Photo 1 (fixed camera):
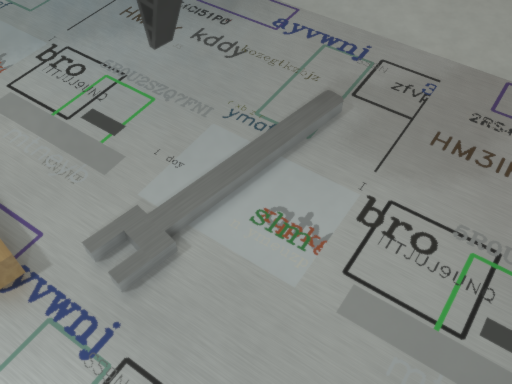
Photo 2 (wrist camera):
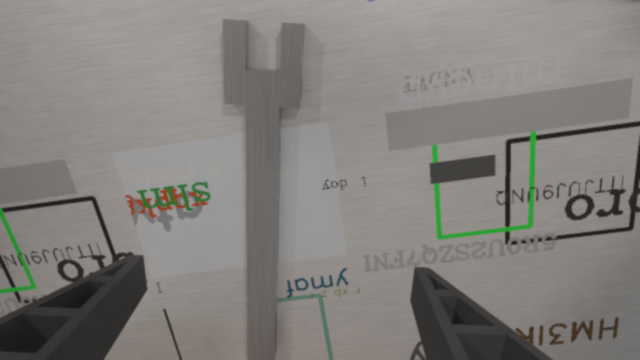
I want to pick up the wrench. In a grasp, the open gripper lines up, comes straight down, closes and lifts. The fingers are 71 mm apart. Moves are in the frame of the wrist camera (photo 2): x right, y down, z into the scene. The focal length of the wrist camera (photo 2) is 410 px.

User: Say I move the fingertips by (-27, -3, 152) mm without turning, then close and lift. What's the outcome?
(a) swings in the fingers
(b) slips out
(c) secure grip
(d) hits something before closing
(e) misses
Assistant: c

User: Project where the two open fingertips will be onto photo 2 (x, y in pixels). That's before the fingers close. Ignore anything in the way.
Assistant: (203, 214) and (315, 218)

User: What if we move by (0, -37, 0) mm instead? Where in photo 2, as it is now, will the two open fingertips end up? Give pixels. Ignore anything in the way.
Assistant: (145, 132) and (412, 143)

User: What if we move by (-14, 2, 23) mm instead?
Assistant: (130, 264) and (351, 273)

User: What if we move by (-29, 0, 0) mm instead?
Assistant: (34, 272) and (301, 283)
